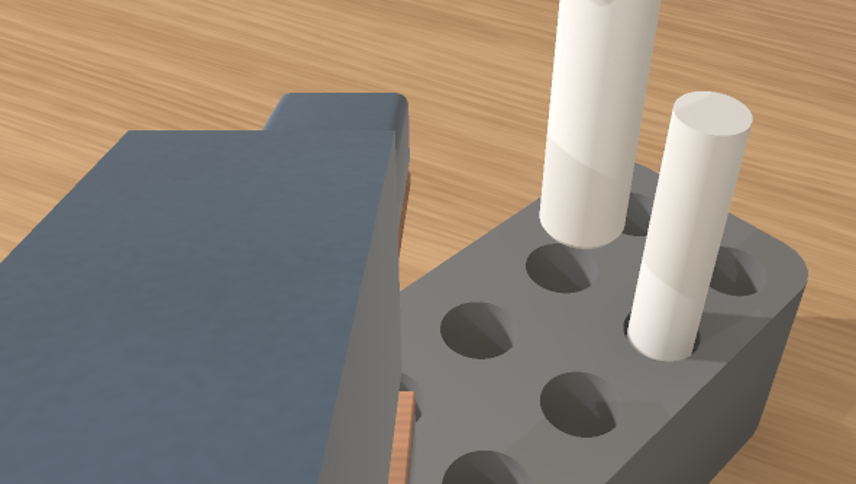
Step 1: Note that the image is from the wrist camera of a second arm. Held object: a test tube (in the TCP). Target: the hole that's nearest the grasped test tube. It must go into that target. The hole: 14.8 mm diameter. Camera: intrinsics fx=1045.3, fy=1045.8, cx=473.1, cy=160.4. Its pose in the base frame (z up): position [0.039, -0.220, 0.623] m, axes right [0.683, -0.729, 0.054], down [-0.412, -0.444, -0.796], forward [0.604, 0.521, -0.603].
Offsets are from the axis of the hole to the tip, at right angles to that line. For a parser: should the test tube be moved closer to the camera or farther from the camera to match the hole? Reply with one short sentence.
It should be moved farther from the camera.

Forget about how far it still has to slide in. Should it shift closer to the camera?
No

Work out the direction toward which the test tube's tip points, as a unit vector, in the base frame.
[0.02, -0.01, -1.00]

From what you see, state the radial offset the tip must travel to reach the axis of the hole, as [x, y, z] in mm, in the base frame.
[5.5, -2.2, 0.0]

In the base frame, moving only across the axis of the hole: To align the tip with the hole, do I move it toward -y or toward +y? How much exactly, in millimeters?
-y, 2.2 mm

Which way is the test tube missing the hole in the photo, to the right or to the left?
It's missing it to the left.

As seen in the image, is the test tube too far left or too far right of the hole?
Too far left

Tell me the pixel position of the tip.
(581, 223)

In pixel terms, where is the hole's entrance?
(581, 403)

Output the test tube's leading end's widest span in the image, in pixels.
77 px

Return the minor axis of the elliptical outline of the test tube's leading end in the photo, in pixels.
50 px

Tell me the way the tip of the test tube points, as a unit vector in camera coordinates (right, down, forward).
[-0.03, 0.79, 0.61]

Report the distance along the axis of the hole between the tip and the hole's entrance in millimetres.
44.0 mm

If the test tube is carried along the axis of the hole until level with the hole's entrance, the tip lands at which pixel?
(552, 413)
